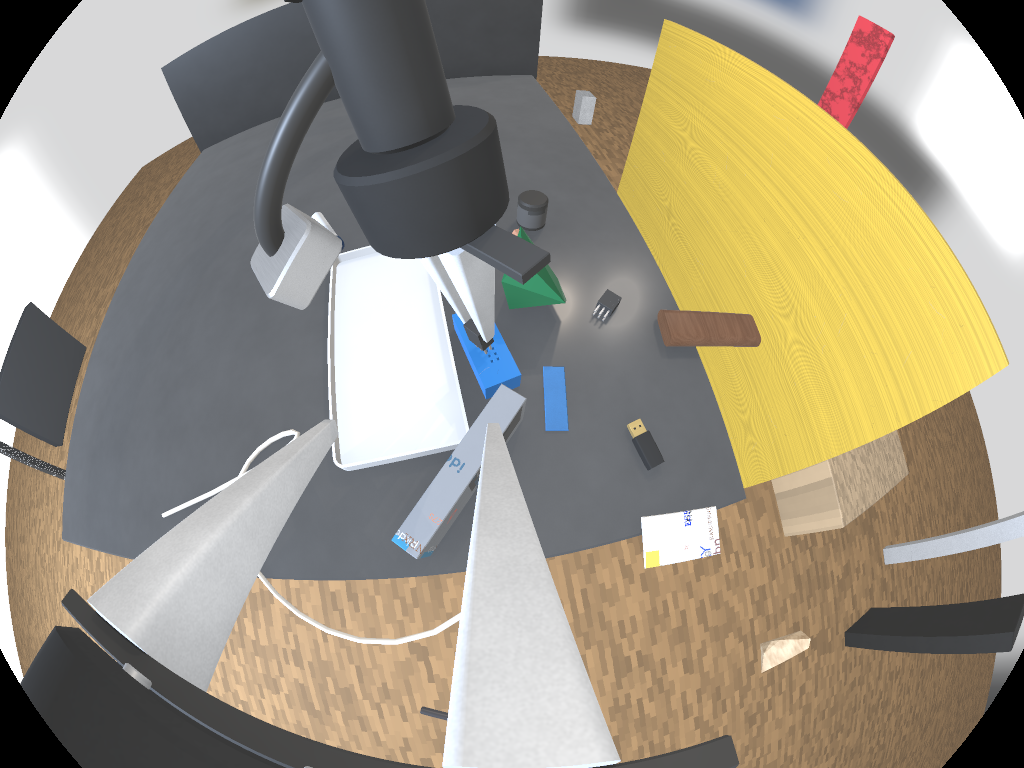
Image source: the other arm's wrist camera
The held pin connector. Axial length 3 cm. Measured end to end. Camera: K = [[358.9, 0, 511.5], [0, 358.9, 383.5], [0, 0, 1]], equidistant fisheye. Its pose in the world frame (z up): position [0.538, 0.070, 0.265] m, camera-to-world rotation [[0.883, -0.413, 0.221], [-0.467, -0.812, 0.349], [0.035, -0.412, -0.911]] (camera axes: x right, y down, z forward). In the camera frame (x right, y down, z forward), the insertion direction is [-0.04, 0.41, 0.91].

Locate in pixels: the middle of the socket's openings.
[492, 354]
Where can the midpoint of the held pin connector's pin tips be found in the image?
[484, 347]
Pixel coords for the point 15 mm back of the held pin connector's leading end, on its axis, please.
[480, 336]
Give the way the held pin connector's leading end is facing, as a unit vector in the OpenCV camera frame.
[0.13, 0.45, 0.88]
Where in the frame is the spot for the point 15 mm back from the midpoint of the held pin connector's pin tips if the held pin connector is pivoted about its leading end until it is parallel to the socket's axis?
[483, 337]
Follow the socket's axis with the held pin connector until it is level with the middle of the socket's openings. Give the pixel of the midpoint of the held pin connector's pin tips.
[484, 348]
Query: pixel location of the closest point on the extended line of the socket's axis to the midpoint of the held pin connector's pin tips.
[492, 353]
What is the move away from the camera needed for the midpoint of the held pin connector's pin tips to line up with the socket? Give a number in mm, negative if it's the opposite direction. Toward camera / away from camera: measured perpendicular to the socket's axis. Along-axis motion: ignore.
-5.7
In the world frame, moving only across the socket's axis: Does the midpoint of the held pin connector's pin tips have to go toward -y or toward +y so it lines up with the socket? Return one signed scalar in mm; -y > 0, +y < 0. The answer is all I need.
7.9
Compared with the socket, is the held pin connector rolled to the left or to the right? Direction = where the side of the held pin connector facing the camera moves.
right
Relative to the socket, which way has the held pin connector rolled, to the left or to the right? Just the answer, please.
right
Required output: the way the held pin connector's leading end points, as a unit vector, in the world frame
[0.13, -0.12, -0.98]
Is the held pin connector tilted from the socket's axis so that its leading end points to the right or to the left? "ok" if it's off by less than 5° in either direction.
right
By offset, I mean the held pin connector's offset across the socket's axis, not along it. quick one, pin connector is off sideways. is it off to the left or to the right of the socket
to the left
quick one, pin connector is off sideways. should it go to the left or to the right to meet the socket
to the right
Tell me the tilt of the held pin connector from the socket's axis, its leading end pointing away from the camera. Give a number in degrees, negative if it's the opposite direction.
-3
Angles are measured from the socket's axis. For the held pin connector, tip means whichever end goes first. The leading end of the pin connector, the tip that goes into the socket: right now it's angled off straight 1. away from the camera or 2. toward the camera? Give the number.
2
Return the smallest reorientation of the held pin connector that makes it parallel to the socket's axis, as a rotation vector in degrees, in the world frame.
[7, 7, 0]
